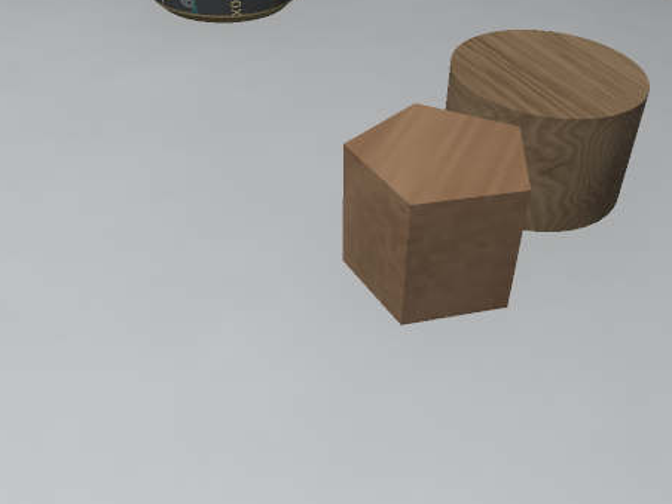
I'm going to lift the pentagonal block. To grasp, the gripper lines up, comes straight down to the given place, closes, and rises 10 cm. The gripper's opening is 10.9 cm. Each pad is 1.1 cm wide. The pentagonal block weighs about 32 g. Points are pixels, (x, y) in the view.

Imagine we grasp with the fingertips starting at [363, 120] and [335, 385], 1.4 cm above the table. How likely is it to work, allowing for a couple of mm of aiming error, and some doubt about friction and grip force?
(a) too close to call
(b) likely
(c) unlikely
c
